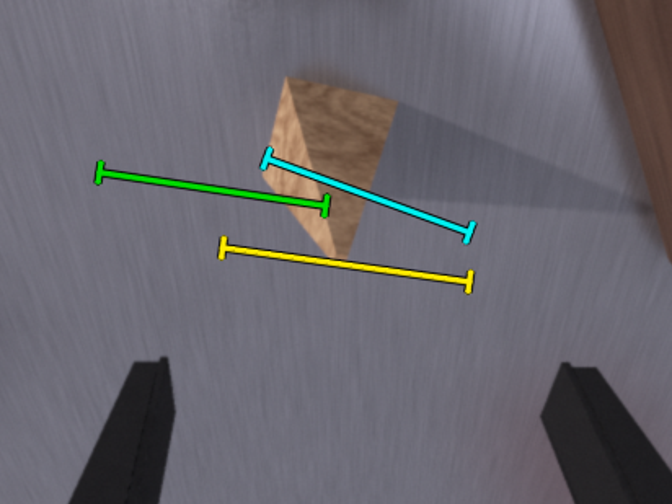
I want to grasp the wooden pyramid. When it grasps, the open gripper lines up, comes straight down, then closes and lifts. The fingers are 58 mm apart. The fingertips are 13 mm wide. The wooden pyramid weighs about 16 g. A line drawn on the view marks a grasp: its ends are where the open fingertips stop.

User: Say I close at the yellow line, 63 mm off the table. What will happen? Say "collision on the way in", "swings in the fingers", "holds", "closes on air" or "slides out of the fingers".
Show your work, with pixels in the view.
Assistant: Open fingertips: (222, 247) and (469, 281)
Way in: clear.
Between the pads: nothing. They close 3 mm short of it.
Answer: closes on air
